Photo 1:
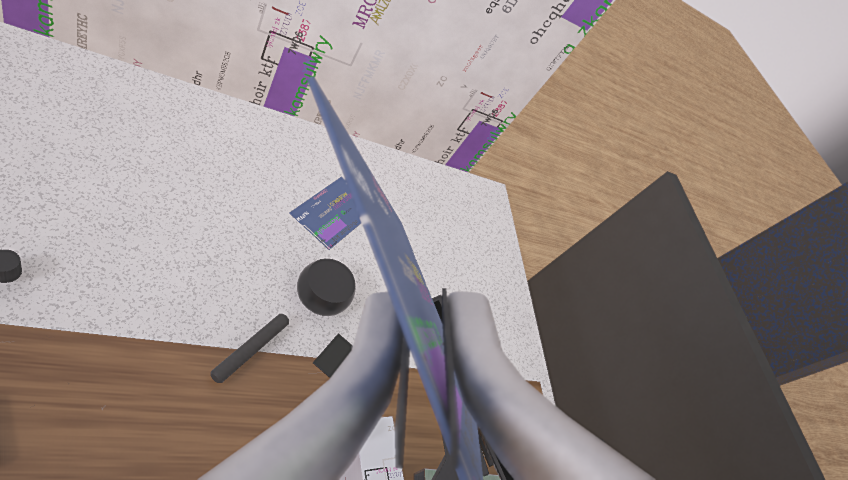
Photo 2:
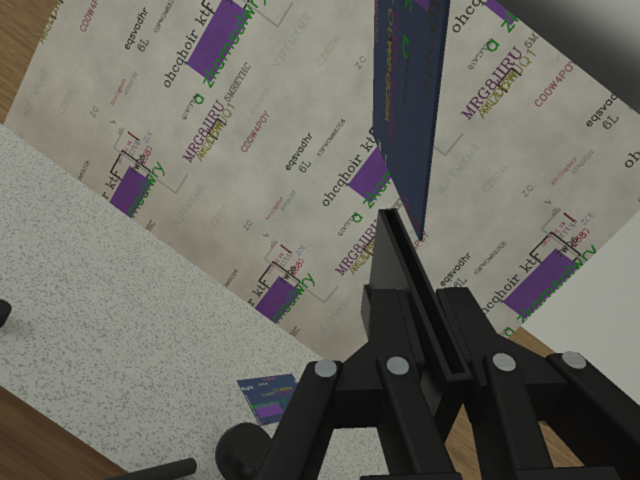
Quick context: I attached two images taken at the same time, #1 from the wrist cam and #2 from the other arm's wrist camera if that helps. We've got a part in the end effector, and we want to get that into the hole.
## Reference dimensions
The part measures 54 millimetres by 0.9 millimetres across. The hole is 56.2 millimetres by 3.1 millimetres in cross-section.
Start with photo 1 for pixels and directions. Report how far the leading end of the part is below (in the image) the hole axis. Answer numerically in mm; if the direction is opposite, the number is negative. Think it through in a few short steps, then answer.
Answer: Leading end at [435, 312], hole at [472, 390]
Gap along the axis ≈ 13.7 mm
Pushed straight in, it lands at [435, 313]
Its miss has a component of 76.4 px toward the top of the picture
Scale that way ≈ 3.44 px/mm
Offset = 76.4 / 3.44 = 22.2 mm
Answer: -22.2
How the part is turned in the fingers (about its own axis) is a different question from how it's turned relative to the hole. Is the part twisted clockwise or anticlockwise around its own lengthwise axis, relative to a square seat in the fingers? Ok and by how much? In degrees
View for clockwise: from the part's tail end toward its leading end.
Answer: anticlockwise, 22°
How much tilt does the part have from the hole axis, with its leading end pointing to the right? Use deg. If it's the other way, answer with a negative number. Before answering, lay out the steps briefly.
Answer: Leading end at [435, 312]
50 mm back along its center line: [419, 302]
If it were straight, that would be at [440, 302]
The difference has a component of 21.3 px to the left
At about 5.58 px/mm, that's 21.3 / 5.58 = 3.8 mm
Its tail end leans asin(3.8 / 50) = 4° that way, so its leading end points to the right
Answer: 4
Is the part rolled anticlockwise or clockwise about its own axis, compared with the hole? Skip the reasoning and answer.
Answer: clockwise
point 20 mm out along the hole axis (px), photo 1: [479, 399]
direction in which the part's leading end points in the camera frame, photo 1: [0.08, 0.17, 0.98]
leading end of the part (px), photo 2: [393, 179]
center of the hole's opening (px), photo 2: [417, 276]
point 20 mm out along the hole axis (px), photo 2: [430, 216]
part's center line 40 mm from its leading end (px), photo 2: [401, 26]
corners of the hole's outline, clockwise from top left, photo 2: [383, 210], [393, 210], [465, 372], [451, 374]
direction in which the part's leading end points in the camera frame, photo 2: [0.06, 0.77, 0.64]
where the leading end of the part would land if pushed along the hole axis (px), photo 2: [387, 217]
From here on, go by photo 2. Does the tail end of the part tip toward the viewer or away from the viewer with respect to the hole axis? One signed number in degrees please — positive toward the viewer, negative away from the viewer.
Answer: 0
